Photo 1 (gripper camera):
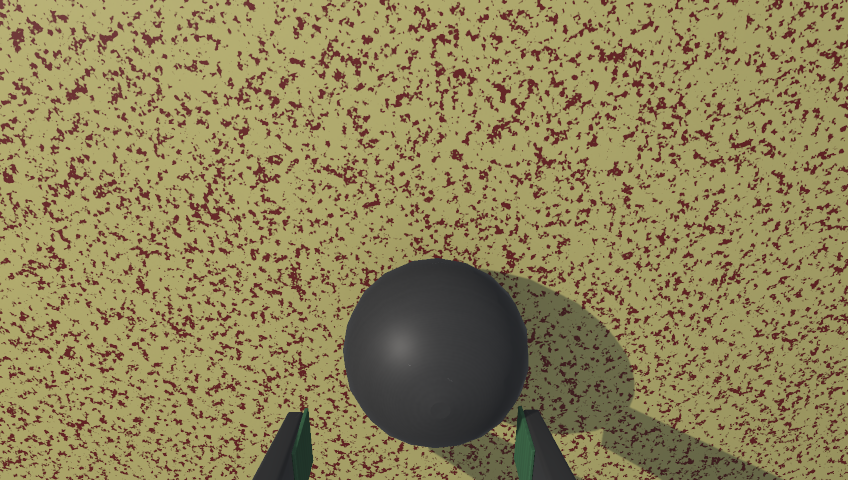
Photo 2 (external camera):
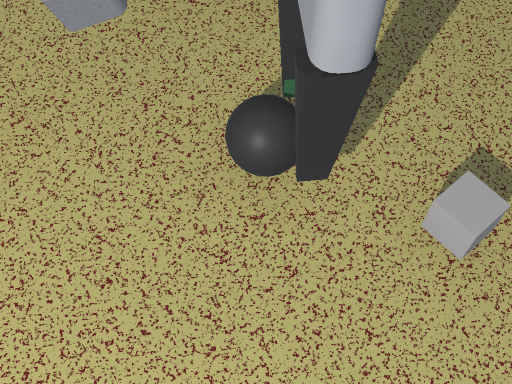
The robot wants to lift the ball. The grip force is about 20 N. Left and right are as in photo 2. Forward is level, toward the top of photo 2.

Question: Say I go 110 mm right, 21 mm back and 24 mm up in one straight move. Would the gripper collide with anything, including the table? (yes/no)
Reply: no
